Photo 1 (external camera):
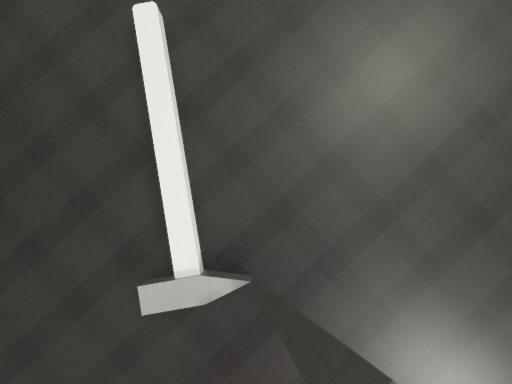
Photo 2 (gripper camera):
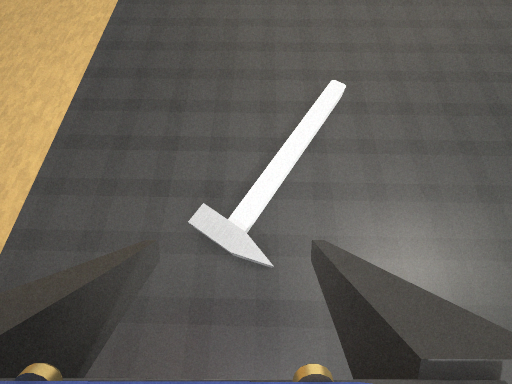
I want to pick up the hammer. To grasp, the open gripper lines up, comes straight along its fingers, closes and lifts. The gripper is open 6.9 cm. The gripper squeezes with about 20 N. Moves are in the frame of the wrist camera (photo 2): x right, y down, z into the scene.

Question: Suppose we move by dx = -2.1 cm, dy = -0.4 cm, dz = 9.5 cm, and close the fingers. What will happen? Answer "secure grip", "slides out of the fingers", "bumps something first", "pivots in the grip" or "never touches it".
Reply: slides out of the fingers
